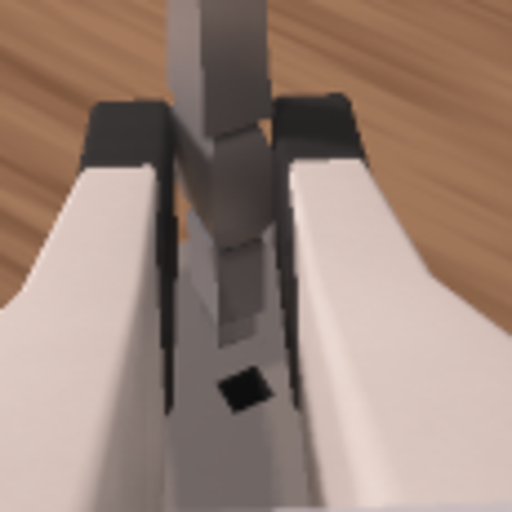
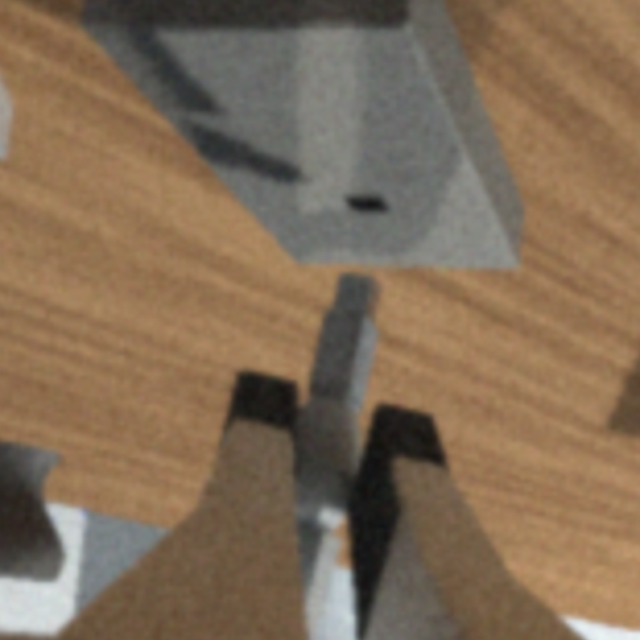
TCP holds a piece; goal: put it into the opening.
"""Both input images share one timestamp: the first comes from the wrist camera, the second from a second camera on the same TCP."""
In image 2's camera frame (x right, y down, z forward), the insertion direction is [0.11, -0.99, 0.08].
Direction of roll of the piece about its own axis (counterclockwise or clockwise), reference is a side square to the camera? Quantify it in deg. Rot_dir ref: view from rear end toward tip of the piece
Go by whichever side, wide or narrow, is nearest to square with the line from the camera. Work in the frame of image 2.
Can't tell exactly from this view: somewhere between 14.0 deg clockwise and 41.0 deg counterclockwise. A closer look or another angle would help.

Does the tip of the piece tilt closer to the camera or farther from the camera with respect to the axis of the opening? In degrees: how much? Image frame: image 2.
closer, 1.4 deg

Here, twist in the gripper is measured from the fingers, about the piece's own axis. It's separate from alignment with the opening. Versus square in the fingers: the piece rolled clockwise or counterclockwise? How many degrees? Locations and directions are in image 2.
Unclear from this view: probably between 7.0 deg clockwise and 27.0 deg counterclockwise. A closer look or another angle would help.

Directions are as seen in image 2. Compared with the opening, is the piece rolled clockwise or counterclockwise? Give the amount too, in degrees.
Unclear from this view: probably between 23.0 deg clockwise and 11.0 deg counterclockwise. A closer look or another angle would help.

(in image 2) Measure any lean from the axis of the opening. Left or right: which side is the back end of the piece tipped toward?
Left

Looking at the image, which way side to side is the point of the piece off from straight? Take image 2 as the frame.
Right
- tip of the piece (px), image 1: (229, 329)
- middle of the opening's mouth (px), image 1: (245, 389)
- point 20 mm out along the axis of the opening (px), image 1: (223, 277)
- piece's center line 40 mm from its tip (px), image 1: (218, 53)
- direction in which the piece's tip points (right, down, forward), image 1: [0.00, 0.66, 0.75]
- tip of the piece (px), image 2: (361, 279)
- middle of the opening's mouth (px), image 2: (366, 204)
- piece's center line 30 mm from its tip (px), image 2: (312, 501)
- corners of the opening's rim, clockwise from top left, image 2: (343, 197), (379, 197), (388, 211), (353, 210)
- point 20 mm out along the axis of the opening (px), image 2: (349, 353)
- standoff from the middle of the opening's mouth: 9.5 mm
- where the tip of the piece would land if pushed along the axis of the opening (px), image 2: (369, 208)
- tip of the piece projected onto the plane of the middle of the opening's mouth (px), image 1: (239, 380)

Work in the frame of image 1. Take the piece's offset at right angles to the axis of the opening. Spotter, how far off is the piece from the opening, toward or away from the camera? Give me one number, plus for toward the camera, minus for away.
-1.5 mm

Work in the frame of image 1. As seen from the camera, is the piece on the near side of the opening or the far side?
far

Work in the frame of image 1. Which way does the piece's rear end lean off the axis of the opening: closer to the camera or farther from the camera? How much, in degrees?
farther, 1.4 deg

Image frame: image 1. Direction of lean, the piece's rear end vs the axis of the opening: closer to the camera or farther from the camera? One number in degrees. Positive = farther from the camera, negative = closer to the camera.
1.4
